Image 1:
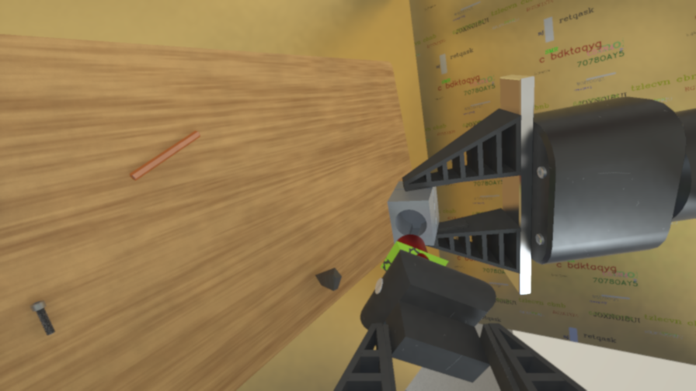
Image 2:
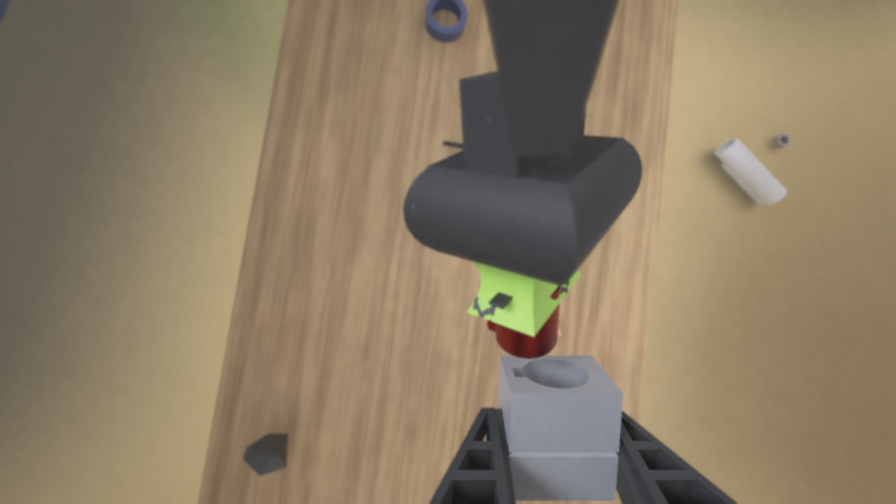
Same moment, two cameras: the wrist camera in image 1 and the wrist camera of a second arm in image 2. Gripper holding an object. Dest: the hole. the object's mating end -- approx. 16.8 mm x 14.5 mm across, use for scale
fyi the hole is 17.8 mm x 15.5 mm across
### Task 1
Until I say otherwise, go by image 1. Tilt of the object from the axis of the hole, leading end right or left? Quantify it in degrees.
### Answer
left, 19 degrees

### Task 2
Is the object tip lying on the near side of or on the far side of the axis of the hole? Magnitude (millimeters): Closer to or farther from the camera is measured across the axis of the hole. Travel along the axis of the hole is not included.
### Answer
far side, 6.8 mm

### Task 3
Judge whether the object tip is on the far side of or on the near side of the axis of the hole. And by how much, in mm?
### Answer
far side, 6.8 mm

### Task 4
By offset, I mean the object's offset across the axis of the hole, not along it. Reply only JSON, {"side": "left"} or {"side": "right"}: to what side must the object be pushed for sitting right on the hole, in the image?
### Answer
{"side": "left"}

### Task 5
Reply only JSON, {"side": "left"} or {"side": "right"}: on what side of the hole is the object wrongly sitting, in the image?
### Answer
{"side": "right"}

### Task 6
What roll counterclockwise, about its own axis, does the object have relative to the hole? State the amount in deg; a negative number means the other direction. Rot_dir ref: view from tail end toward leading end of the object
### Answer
-36

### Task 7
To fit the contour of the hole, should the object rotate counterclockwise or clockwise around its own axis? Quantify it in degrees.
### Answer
counterclockwise, 36 degrees

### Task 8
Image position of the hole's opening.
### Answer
(410, 223)

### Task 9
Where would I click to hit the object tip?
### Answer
(409, 246)

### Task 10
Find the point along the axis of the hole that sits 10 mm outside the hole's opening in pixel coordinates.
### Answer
(406, 234)

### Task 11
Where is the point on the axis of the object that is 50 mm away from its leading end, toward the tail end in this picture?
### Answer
(433, 336)

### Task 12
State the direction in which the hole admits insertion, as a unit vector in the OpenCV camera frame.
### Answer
[0.35, -0.42, 0.84]

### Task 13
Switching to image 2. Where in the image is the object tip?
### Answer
(526, 338)

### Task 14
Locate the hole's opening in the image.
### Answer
(555, 372)

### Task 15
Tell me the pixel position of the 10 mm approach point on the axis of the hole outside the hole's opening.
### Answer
(557, 333)

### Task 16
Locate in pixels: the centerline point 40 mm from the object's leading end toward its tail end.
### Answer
(529, 176)

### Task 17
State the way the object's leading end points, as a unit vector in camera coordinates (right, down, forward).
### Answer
[0.07, 0.88, 0.48]

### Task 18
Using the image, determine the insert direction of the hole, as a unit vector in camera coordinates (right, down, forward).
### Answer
[0.00, 0.99, 0.16]

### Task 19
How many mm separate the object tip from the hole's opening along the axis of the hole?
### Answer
8.7 mm

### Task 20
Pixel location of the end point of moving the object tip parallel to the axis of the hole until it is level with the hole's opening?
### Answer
(524, 372)

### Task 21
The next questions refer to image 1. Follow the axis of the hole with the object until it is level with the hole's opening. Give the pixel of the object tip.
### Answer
(412, 236)

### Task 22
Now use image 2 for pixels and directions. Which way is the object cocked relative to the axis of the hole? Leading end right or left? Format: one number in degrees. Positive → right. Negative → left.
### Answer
0
